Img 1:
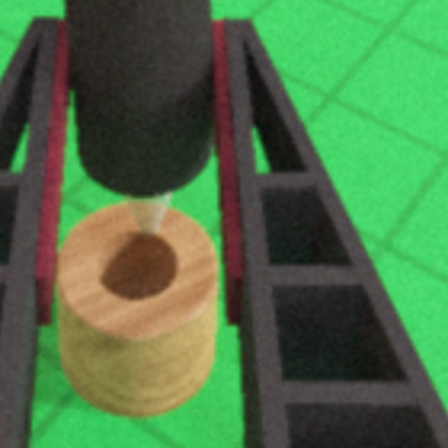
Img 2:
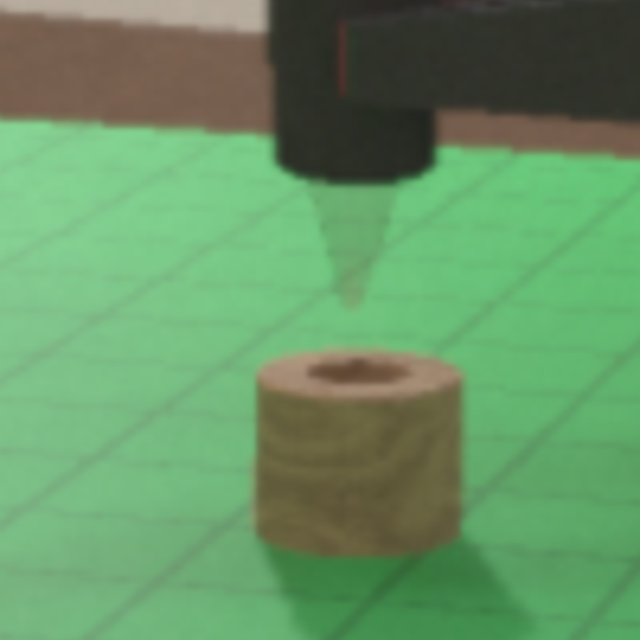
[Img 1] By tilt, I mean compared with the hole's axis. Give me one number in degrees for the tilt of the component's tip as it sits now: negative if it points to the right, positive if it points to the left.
-2°
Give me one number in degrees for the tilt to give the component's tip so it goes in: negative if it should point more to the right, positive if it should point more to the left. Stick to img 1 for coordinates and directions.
+2°
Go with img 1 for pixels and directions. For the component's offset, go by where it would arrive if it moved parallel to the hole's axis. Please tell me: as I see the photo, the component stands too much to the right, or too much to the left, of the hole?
Too much to the right
